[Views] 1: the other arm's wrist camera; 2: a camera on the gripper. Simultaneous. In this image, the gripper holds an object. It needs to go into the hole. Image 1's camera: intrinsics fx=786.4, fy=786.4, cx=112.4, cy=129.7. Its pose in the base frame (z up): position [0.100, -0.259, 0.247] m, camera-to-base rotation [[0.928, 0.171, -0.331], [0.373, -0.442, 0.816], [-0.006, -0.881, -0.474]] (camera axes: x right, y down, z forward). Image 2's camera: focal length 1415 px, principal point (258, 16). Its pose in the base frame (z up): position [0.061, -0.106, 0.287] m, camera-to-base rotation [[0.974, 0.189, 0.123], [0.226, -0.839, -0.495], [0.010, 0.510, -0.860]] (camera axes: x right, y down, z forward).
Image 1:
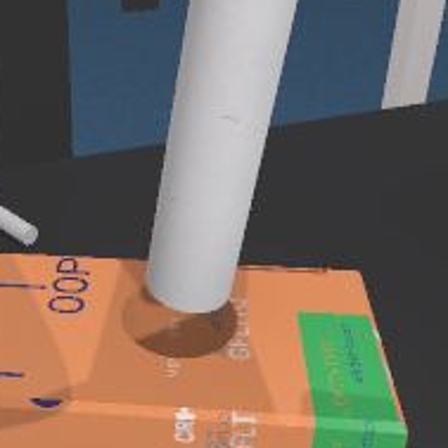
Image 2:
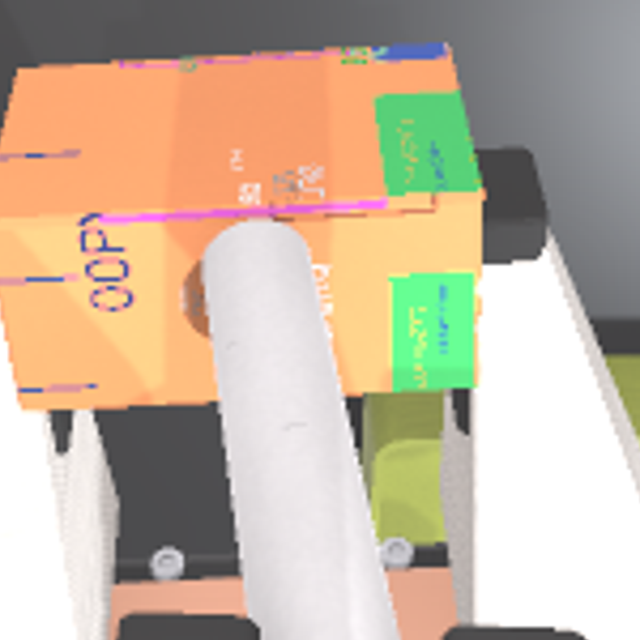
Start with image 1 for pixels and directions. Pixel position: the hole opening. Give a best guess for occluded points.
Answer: (179, 316)
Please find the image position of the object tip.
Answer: (187, 283)
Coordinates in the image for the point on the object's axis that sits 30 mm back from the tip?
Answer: (234, 45)
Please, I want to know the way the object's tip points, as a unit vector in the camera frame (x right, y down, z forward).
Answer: [-0.10, 0.87, 0.48]
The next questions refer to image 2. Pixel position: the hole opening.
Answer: (249, 298)
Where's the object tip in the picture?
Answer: (255, 262)
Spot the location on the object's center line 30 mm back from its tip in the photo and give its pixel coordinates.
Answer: (304, 529)
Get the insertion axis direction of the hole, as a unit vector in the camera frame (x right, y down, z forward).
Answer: [-0.01, -0.51, 0.86]
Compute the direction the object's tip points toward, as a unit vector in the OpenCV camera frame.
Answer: [-0.12, -0.50, 0.86]
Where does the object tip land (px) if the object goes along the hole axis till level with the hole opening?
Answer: (255, 257)
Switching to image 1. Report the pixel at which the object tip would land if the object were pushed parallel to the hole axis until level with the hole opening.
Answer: (187, 288)
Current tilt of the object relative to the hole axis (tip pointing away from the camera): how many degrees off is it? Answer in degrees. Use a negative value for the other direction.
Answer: 0
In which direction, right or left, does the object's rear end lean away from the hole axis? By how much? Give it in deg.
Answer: right, 6°
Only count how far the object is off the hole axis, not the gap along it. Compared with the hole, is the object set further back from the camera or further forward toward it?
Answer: Further back
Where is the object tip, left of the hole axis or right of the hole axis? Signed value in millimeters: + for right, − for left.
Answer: 1
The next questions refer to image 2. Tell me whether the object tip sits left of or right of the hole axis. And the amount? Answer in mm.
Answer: right, 1 mm
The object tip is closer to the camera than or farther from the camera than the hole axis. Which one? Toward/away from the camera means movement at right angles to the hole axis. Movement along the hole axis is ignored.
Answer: closer
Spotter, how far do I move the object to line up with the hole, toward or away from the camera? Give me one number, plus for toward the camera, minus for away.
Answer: -5 mm
